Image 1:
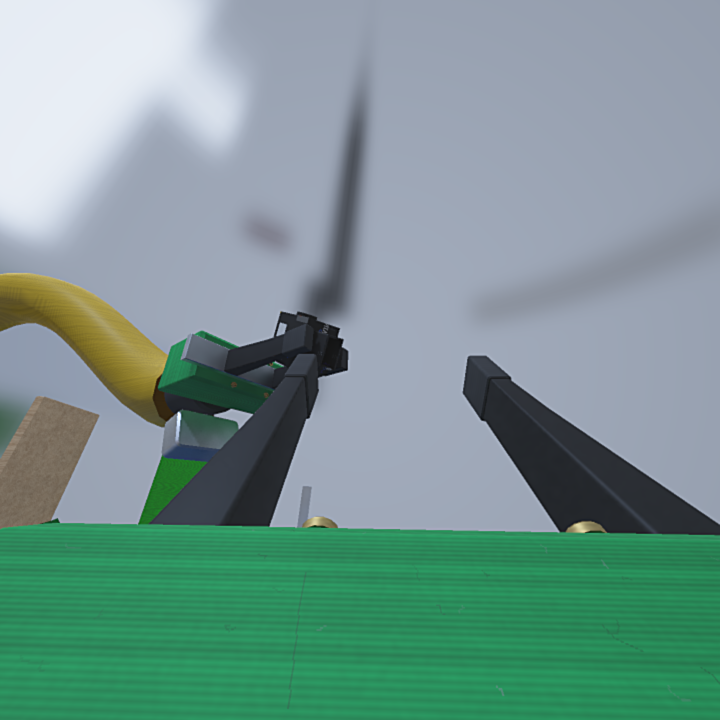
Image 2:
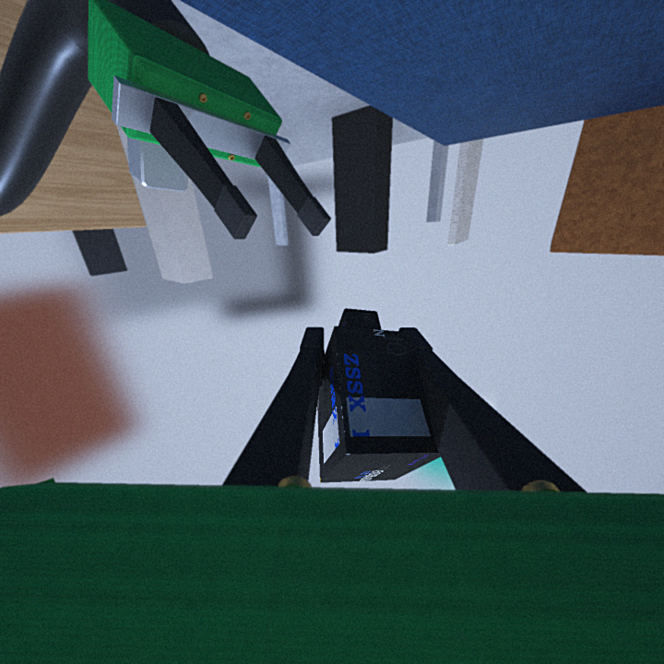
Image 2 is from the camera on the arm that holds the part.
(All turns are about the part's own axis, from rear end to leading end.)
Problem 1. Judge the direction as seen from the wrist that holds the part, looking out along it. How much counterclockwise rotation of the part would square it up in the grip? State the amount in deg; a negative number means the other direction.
13

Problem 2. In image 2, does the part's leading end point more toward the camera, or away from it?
away
